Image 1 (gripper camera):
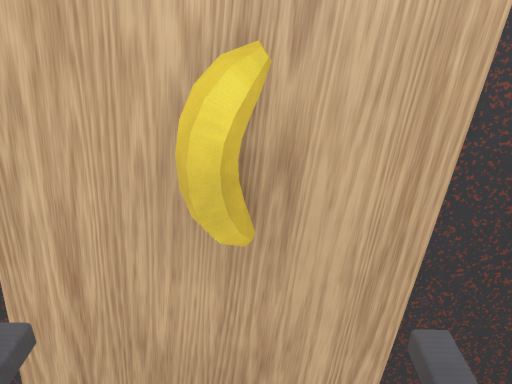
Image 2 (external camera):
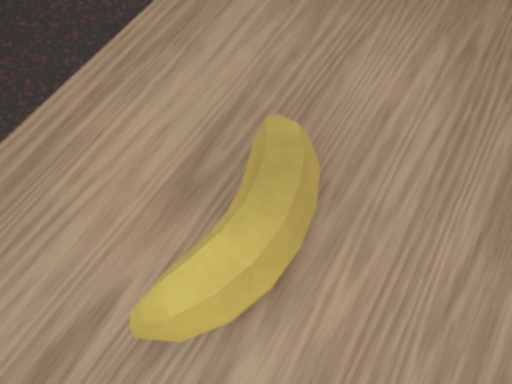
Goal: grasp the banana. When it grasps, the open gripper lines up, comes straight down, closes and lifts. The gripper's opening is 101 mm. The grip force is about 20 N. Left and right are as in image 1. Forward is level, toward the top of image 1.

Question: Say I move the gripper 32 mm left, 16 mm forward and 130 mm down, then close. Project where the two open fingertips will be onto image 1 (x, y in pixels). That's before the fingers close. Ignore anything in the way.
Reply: (90, 130) and (275, 132)

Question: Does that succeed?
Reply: Yes

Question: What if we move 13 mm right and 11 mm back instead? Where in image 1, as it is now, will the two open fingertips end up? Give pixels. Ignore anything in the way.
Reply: (89, 362) and (448, 368)

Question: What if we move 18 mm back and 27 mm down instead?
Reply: (86, 312) and (374, 317)

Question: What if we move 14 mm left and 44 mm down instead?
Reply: (56, 243) and (330, 247)

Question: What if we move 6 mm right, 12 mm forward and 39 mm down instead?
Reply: (101, 221) and (395, 225)

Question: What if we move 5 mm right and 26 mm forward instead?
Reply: (30, 251) and (449, 258)

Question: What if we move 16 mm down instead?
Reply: (60, 294) and (391, 299)
